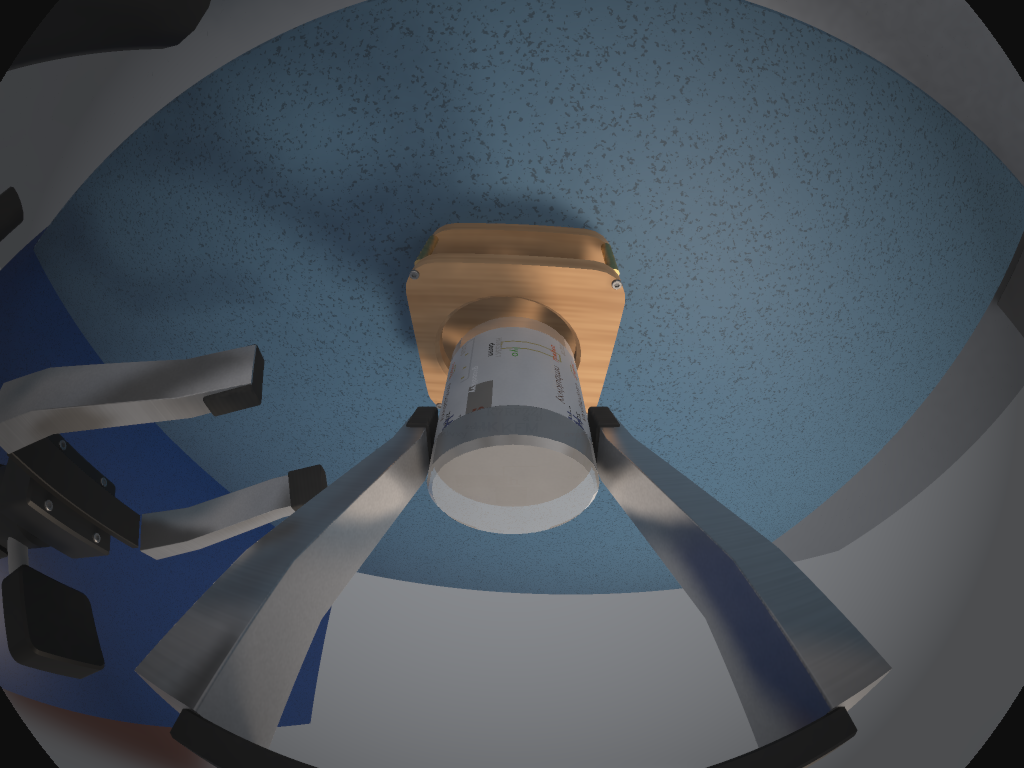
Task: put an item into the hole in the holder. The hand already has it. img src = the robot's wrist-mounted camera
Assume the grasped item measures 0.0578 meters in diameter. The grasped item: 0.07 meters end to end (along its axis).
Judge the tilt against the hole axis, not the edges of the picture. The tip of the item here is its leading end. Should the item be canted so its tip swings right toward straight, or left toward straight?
Right

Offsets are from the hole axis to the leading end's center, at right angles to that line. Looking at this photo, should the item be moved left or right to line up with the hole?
It should be moved left.

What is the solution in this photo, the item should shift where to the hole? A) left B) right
A

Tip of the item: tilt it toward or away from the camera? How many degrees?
Toward, 8.7°
